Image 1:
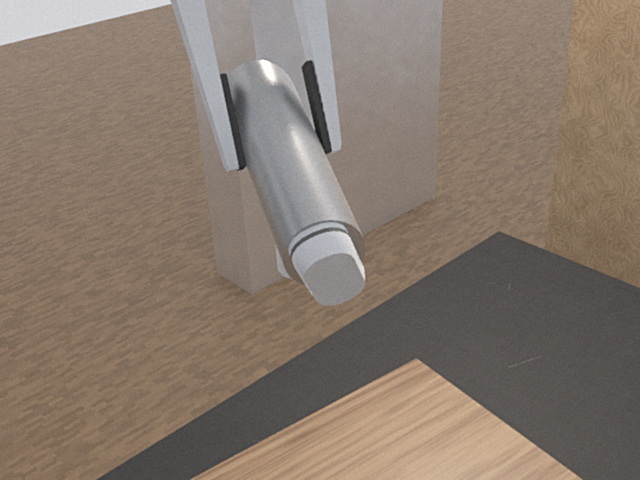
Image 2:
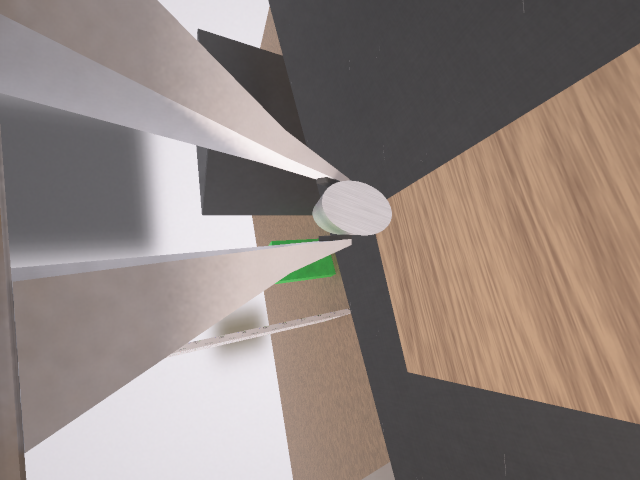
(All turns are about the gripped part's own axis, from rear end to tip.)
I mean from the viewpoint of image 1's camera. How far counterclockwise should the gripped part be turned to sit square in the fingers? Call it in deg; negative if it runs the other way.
-21
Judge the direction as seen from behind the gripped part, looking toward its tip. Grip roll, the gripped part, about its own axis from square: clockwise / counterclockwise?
clockwise
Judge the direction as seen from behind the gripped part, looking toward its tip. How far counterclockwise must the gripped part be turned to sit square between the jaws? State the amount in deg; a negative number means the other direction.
21
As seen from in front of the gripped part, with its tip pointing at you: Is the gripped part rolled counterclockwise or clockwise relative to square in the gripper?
counterclockwise
